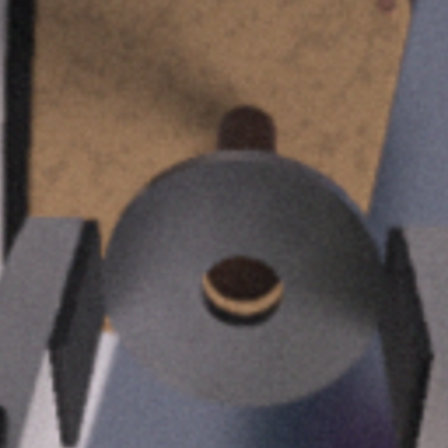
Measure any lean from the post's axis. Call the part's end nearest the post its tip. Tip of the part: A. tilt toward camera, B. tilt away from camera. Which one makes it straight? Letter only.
A
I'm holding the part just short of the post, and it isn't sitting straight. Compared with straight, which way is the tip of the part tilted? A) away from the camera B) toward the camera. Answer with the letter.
A
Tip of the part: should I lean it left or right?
Left.
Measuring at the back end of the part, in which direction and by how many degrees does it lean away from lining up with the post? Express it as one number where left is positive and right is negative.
+2.9°
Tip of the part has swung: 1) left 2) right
2
